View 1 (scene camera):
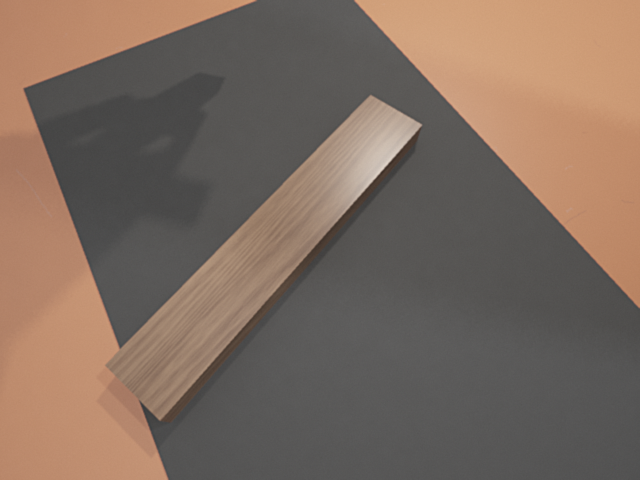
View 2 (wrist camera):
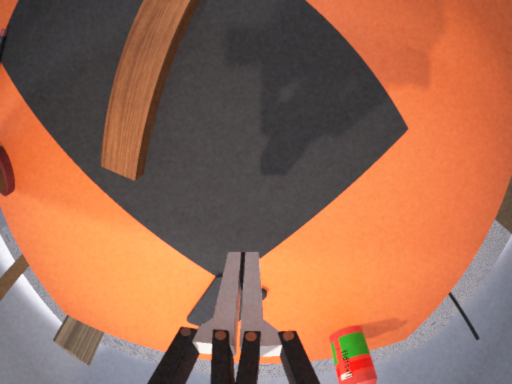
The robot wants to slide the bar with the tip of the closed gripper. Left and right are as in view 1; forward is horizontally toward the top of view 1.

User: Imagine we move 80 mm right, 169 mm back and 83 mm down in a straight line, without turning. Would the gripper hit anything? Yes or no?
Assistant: Yes
